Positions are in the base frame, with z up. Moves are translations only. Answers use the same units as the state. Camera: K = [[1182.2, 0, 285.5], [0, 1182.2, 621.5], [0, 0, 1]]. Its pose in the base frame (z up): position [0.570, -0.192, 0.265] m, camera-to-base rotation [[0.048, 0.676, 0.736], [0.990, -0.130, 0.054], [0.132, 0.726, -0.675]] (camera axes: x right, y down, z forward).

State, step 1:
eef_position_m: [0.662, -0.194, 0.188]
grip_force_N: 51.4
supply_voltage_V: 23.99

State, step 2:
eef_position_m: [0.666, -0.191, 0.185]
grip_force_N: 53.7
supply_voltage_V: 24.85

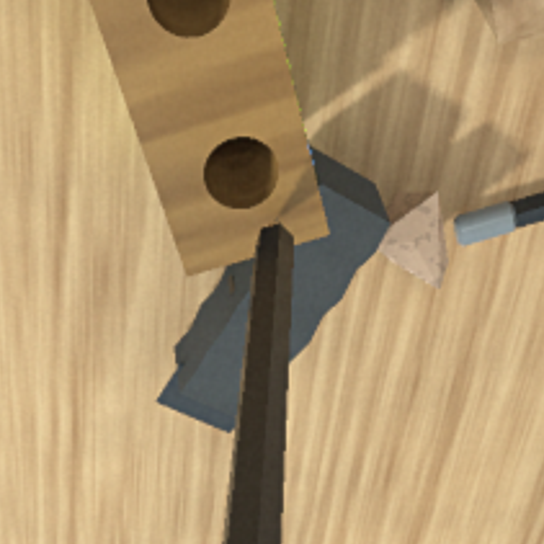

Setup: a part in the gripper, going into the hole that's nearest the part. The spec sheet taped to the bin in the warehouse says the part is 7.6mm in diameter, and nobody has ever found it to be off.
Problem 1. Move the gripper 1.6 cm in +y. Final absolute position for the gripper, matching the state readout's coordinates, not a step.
[0.666, -0.175, 0.185]
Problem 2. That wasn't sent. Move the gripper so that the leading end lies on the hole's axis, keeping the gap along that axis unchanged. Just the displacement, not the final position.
[-0.010, -0.006, 0.000]
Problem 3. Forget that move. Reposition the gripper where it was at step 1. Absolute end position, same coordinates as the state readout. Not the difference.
[0.662, -0.194, 0.188]
